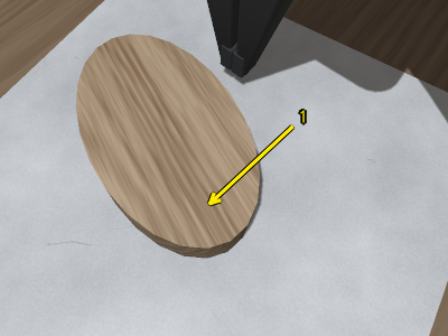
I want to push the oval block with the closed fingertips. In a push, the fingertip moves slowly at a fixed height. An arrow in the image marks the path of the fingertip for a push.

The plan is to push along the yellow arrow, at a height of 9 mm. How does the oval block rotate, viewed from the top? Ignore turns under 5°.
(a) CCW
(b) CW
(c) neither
b
